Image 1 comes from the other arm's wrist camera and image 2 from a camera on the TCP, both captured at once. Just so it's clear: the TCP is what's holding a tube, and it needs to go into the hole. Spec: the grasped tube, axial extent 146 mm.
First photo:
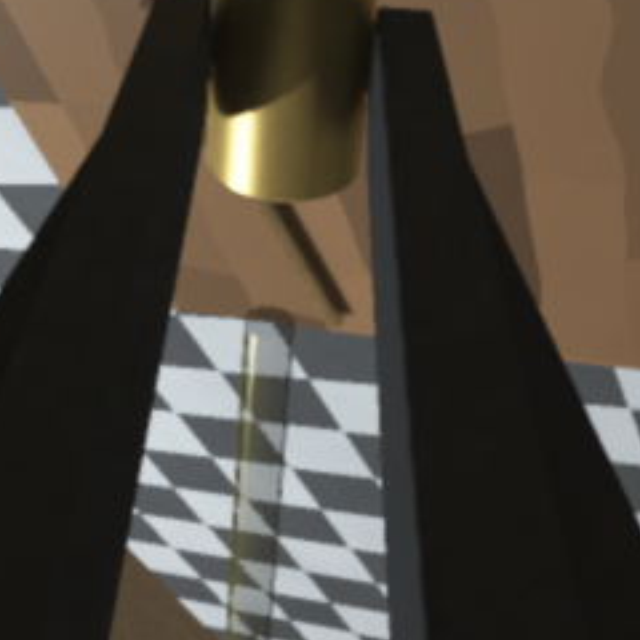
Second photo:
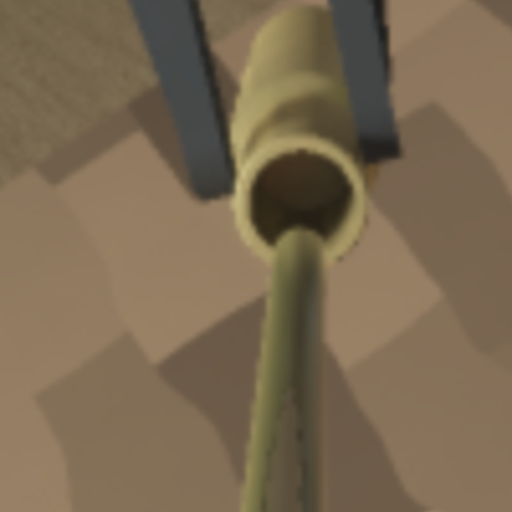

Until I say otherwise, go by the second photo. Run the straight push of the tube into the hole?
Yes. It's lined up and straight, so slide it straight in.
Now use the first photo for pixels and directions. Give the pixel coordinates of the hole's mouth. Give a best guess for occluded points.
(283, 161)
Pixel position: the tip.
(269, 321)
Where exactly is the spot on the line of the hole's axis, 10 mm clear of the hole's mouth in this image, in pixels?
(277, 247)
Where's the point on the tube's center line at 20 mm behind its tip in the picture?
(259, 468)
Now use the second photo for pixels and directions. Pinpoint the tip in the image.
(300, 255)
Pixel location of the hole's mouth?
(301, 204)
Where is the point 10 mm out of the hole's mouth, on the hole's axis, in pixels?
(300, 221)
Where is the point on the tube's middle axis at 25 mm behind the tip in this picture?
(296, 310)
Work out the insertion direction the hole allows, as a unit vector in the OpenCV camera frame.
[0.00, -0.37, 0.93]
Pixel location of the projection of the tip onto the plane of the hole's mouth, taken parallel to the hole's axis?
(302, 217)
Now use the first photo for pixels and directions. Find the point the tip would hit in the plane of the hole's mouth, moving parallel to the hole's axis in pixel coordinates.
(281, 153)
